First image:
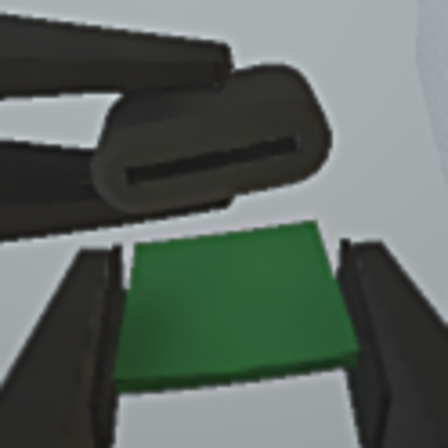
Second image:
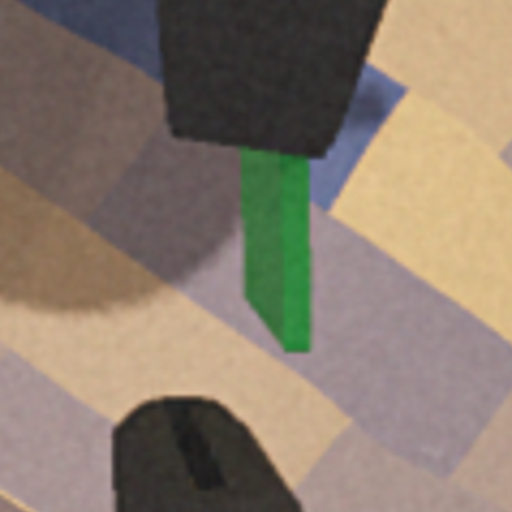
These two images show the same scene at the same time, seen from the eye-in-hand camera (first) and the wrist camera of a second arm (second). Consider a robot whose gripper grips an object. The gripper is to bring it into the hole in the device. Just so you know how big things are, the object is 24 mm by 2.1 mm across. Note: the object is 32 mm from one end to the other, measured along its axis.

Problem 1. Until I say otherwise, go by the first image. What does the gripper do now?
Twist the object 3.6° anticlockwise, as seen from its tail end. Shift the object 1 mm to the left and 7 mm toward the viewer. Then slide it straight in.
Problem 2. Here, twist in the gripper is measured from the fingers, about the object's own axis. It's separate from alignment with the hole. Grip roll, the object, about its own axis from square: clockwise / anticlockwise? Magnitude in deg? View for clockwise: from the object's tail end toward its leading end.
7.2° anticlockwise
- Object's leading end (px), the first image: (226, 238)
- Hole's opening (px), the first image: (212, 161)
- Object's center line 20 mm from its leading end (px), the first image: (232, 315)
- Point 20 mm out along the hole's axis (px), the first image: (216, 222)
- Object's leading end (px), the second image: (273, 322)
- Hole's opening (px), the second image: (191, 439)
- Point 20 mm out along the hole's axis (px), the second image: (187, 211)
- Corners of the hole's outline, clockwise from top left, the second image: (162, 403), (187, 402), (229, 486), (198, 488)
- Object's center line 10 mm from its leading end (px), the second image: (271, 207)
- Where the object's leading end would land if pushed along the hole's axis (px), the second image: (274, 433)
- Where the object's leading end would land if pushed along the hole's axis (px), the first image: (223, 207)
